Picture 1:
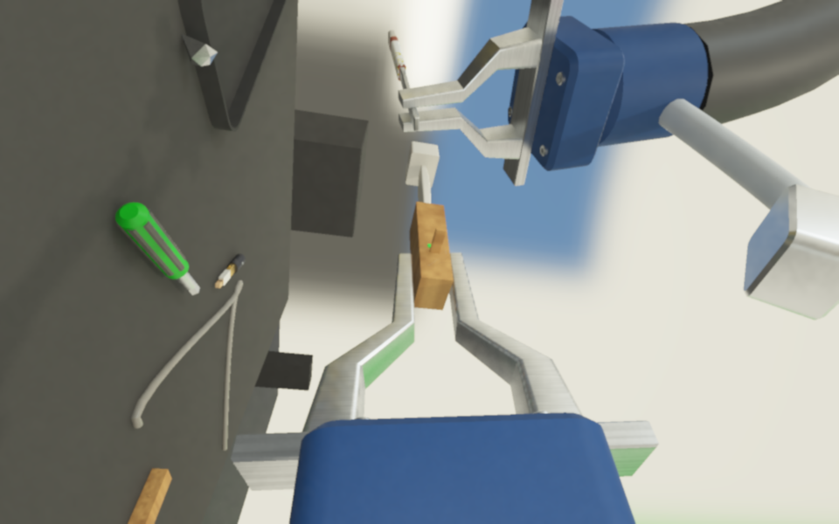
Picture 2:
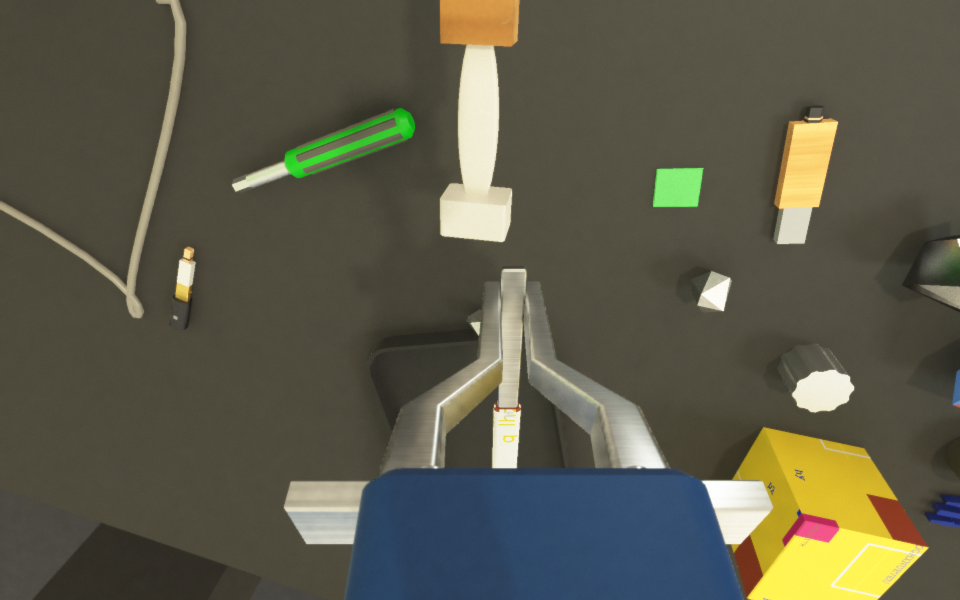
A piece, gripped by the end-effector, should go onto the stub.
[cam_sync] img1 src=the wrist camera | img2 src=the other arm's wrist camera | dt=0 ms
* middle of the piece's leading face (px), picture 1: (421, 158)
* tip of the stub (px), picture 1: (416, 124)
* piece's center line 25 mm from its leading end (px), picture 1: (424, 192)
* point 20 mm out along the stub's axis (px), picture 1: (423, 149)
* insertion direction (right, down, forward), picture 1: [-0.14, -0.70, 0.70]
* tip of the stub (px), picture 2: (514, 267)
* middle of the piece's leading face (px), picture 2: (476, 229)
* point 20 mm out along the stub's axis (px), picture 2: (517, 197)
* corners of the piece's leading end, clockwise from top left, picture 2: (450, 217), (510, 223), (504, 242), (439, 236)
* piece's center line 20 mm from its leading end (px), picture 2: (477, 147)
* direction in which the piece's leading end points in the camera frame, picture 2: [-0.02, 0.84, 0.54]
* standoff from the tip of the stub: 11.5 mm
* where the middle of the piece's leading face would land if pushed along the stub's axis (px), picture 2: (476, 268)
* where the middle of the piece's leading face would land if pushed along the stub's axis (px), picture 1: (417, 145)

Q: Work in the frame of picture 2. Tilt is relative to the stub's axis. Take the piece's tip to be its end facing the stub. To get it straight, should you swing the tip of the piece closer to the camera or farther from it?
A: farther

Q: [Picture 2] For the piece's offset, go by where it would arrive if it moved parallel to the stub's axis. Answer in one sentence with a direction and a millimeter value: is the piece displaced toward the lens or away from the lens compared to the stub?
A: It is displaced 0.8 mm toward the lens.

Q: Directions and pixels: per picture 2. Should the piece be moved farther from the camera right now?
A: Yes

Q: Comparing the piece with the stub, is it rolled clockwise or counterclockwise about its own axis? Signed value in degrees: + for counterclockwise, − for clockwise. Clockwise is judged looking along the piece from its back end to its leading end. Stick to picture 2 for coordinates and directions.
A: -10

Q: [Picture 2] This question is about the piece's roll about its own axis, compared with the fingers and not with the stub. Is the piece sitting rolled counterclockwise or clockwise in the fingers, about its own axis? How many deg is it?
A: 10° clockwise

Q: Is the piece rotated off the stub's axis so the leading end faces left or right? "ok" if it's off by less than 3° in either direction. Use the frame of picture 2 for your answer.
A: ok

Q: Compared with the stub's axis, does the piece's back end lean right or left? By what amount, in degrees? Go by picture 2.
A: 1° right
